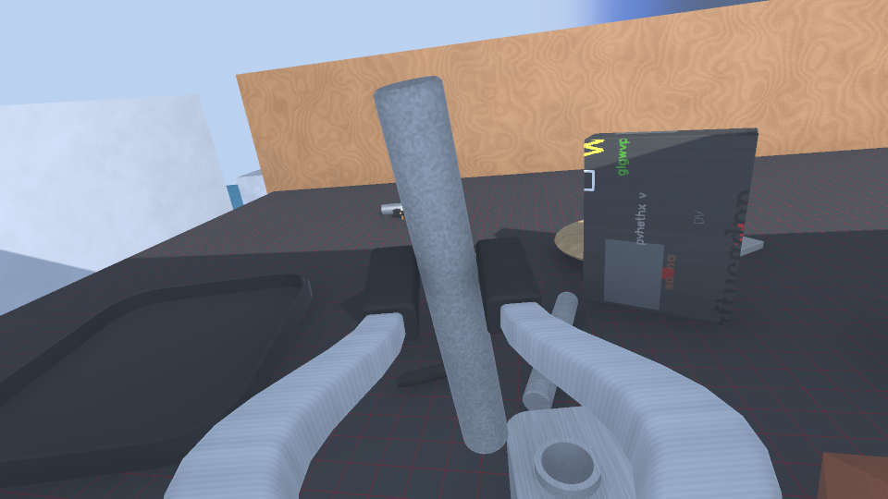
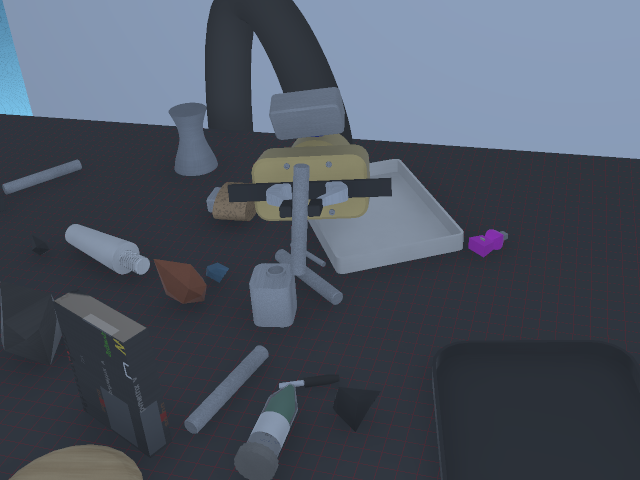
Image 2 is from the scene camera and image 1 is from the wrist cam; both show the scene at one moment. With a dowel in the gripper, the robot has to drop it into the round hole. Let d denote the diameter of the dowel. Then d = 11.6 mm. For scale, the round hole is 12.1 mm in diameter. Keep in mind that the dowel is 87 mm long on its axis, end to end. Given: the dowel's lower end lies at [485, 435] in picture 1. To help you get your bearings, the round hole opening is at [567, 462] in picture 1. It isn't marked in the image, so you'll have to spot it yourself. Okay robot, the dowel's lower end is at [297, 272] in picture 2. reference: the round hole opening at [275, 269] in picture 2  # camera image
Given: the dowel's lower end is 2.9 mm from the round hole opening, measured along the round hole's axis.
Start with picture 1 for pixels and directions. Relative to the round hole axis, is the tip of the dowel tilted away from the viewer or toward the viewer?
away
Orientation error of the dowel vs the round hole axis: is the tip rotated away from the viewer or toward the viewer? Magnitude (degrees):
away, 7 degrees
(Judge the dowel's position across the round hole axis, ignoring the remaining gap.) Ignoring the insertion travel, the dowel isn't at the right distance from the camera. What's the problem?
It's too far from the camera.
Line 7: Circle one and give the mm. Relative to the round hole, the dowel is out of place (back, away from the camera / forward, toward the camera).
Back, away from the camera, 5.1 mm
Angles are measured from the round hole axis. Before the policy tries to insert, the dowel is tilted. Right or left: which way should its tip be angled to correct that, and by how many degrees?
Left, 4 degrees
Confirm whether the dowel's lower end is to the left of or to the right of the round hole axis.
left
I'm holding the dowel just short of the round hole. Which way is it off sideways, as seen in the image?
Left.
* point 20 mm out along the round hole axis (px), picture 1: [566, 395]
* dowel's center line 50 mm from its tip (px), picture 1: [449, 272]
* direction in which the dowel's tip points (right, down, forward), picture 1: [0.20, 0.87, 0.46]
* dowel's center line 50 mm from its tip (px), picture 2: [300, 212]
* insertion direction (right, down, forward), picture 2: [0.06, 0.85, 0.52]
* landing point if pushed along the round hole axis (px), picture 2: [298, 275]
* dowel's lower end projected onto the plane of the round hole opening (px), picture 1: [486, 443]
